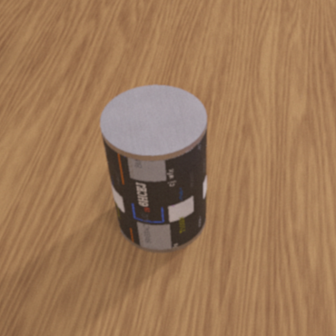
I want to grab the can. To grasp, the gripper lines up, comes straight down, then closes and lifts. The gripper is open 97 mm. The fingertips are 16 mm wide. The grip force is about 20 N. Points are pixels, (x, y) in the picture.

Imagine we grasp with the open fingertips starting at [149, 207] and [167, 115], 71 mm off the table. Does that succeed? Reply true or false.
true
